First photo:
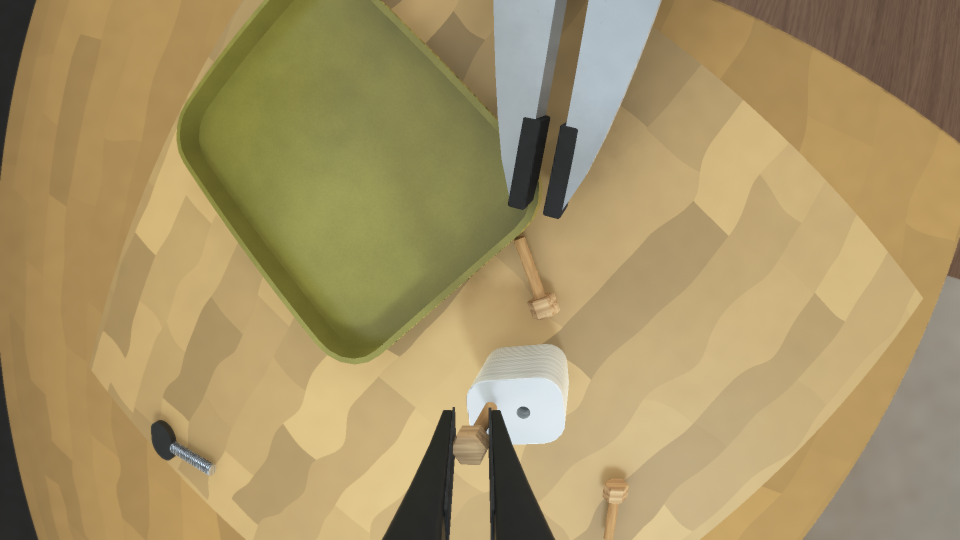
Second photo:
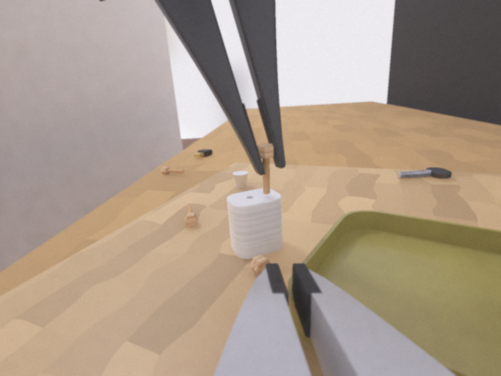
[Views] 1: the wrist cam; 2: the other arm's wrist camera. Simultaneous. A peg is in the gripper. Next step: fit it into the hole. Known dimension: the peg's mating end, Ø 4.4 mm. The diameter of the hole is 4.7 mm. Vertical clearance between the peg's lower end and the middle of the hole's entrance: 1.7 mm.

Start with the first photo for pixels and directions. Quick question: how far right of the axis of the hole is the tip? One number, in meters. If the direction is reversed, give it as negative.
-0.0108
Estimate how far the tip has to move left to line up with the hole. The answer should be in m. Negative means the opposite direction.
-0.0108
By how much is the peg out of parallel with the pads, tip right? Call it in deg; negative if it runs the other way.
13
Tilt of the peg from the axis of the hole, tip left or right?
right
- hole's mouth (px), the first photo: (523, 412)
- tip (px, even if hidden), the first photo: (491, 407)
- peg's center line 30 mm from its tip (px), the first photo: (468, 448)
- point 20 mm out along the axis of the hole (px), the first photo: (514, 441)
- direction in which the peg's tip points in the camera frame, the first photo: [0.23, -0.13, 0.97]
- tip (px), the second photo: (266, 193)
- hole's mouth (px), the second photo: (249, 197)
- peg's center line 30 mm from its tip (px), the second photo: (265, 147)
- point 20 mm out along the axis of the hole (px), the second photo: (247, 167)
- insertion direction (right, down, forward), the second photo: [0.07, 0.94, 0.32]
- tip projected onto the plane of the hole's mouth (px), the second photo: (266, 195)
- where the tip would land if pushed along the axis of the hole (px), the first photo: (492, 405)
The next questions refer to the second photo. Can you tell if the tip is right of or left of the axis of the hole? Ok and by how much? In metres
right, 0.0108 m
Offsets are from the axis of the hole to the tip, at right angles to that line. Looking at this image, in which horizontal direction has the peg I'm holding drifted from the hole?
To the right.
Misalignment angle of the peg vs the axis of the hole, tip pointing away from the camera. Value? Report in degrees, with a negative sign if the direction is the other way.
1
